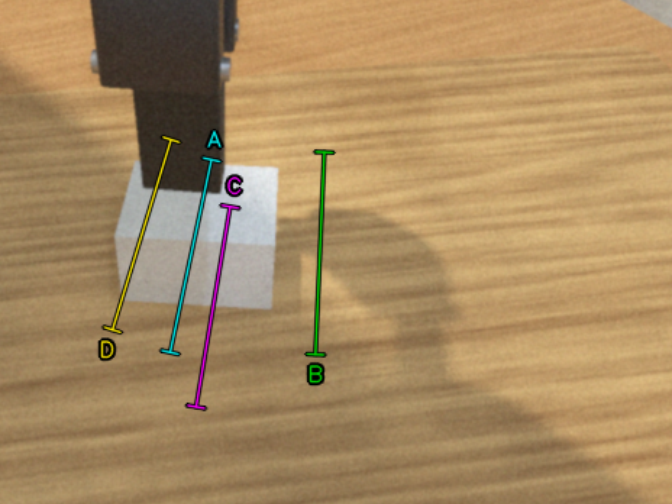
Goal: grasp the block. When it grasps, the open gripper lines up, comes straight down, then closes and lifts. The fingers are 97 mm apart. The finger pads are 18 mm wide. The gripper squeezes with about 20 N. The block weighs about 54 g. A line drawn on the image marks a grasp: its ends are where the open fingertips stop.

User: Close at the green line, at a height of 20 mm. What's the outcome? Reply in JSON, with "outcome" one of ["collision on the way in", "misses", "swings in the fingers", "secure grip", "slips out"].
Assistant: {"outcome": "misses"}
